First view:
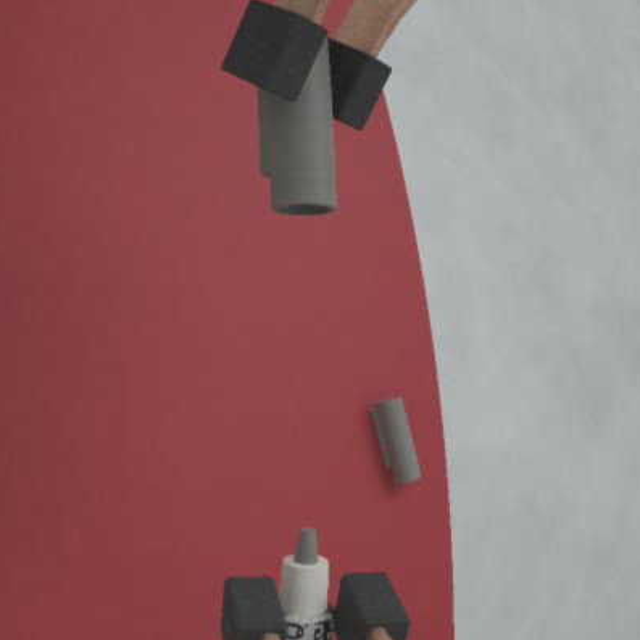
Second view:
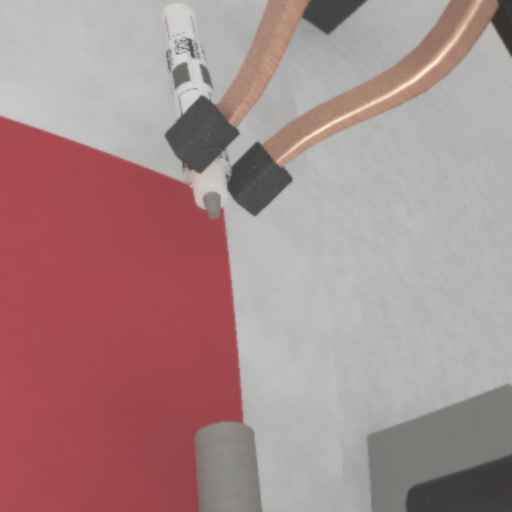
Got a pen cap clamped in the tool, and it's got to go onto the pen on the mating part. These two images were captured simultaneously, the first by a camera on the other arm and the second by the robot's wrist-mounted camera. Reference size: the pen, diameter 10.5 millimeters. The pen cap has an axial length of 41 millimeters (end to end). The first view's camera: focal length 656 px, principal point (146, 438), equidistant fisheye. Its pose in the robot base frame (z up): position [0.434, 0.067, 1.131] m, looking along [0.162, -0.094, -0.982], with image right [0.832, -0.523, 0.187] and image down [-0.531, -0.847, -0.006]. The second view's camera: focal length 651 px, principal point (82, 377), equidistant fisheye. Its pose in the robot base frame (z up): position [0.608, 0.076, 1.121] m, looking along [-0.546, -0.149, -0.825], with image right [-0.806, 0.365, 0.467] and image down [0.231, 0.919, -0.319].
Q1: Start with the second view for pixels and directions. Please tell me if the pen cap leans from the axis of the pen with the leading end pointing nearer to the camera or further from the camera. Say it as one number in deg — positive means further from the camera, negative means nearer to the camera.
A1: 0.0
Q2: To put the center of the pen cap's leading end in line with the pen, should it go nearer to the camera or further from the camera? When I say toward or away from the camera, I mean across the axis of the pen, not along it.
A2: nearer
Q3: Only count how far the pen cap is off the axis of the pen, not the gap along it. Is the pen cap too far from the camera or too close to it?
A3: Too far from the camera, by 4.1 mm.
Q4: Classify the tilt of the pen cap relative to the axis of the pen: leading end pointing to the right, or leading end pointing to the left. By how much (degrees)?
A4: 0.0°
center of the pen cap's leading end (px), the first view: (303, 210)
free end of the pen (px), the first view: (307, 529)
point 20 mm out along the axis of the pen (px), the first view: (312, 432)
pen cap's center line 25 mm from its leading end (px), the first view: (299, 98)
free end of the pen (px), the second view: (214, 214)
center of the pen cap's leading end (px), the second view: (224, 434)
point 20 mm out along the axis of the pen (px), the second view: (222, 268)
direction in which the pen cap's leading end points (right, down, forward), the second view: [0.02, -0.85, 0.53]
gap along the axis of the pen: 65.3 mm
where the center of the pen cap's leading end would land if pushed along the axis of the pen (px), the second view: (200, 227)
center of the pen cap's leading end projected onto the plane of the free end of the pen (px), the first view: (298, 521)
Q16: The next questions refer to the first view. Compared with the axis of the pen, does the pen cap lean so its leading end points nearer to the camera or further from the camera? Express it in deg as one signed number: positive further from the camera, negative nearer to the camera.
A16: 0.0
